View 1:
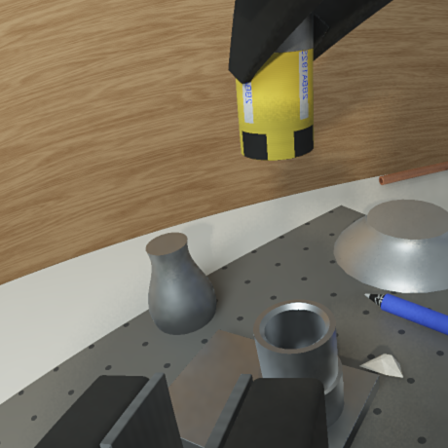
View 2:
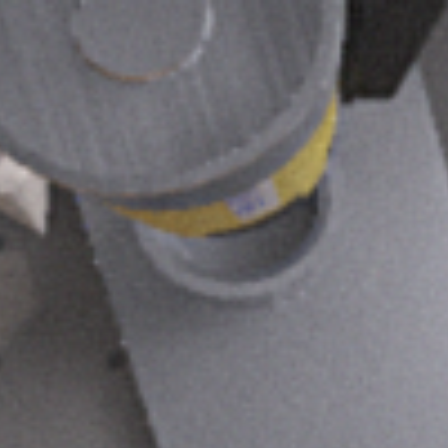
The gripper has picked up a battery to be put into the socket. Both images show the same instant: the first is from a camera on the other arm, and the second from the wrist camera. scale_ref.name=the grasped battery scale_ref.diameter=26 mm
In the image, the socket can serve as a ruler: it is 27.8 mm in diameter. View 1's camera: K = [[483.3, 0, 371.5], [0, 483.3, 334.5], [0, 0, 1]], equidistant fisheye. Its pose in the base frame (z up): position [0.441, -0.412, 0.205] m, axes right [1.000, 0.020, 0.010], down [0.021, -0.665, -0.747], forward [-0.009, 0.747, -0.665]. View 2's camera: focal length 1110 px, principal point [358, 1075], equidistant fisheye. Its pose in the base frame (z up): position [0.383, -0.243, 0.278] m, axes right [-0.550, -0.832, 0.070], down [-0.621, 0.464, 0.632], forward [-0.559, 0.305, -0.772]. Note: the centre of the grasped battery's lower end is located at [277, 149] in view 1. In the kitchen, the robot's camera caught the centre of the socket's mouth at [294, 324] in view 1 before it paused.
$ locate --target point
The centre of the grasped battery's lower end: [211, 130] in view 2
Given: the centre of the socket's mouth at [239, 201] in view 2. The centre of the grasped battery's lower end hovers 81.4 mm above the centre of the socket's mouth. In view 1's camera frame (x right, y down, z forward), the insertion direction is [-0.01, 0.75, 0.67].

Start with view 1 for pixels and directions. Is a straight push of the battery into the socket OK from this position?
Yes. It's lined up and straight, so guide it straight in.
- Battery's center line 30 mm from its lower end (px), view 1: [274, 67]
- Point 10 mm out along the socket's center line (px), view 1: [292, 307]
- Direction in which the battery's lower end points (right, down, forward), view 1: [-0.03, 0.77, 0.64]
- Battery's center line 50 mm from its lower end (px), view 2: [143, 24]
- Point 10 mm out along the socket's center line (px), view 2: [237, 195]
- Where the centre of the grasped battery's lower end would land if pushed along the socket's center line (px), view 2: [235, 200]
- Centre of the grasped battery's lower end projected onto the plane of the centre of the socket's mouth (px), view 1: [295, 324]
